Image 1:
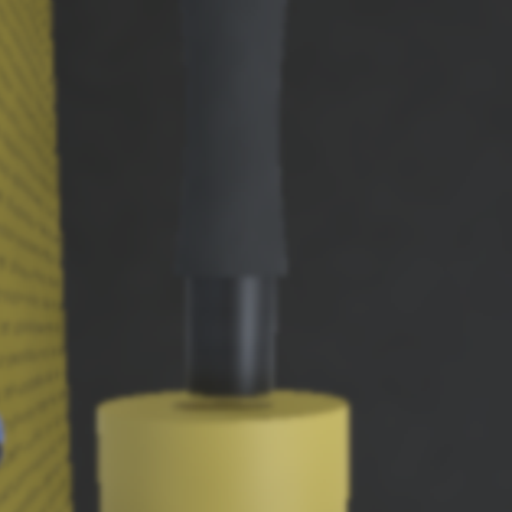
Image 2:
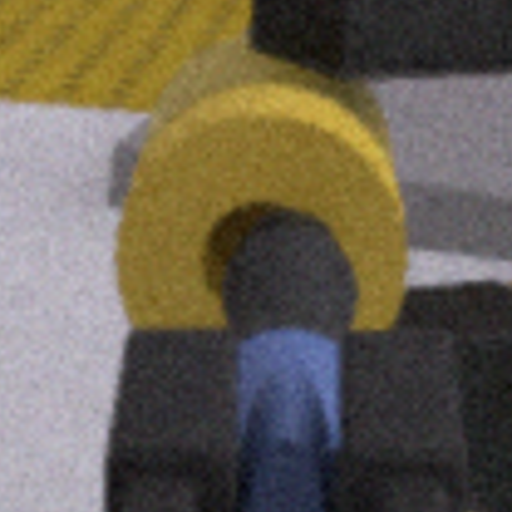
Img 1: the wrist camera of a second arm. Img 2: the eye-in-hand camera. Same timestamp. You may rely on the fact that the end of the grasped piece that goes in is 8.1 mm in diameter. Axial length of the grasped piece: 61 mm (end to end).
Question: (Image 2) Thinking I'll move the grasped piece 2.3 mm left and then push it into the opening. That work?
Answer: Yes. It's already straight, so go ahead.

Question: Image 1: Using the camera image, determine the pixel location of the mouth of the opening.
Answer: (221, 404)

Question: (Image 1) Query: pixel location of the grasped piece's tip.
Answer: (229, 393)

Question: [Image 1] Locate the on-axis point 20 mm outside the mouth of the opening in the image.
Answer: (219, 182)

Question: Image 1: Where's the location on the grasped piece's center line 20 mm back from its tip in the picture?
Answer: (231, 164)

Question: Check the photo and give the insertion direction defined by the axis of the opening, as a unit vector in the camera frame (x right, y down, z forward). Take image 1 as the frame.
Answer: [0.03, 0.97, 0.23]

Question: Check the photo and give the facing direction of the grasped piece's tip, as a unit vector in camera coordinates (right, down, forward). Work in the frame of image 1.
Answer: [0.01, 0.97, 0.23]

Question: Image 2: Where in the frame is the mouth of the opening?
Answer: (261, 259)

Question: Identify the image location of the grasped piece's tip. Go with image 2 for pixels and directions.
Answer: (290, 259)

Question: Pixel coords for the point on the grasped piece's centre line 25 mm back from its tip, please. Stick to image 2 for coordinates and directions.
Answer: (288, 351)

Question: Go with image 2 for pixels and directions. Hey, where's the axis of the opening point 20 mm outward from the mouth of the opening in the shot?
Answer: (256, 336)

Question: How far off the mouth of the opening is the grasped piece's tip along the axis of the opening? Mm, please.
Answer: 1.3 mm

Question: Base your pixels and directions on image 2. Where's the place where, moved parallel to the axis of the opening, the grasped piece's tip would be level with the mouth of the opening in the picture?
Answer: (290, 254)

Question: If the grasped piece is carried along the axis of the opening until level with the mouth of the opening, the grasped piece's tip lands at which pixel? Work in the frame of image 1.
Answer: (229, 407)
